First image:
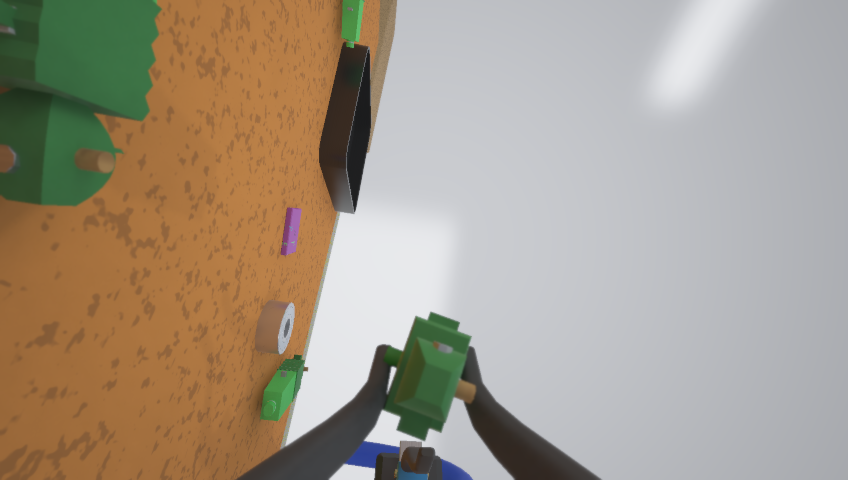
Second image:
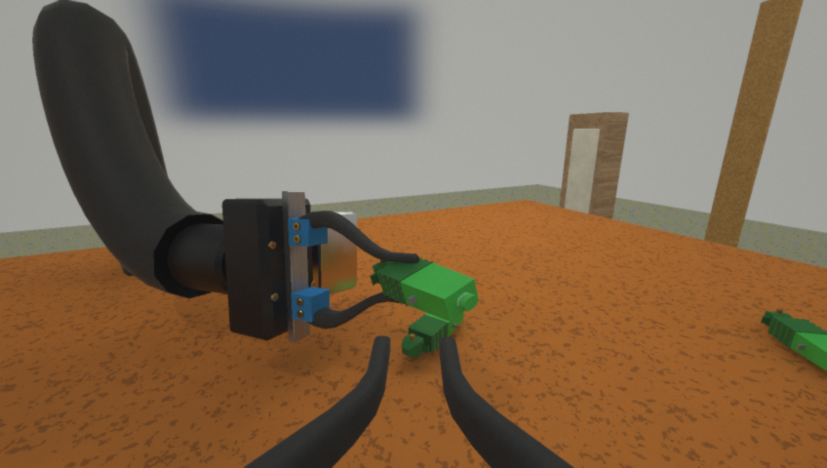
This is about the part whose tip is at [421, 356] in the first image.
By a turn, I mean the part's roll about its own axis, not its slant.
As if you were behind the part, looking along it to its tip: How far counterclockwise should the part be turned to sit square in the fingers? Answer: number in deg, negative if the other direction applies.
+19
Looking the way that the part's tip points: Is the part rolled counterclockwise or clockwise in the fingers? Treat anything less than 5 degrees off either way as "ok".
clockwise
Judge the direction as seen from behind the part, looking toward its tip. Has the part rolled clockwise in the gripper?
yes
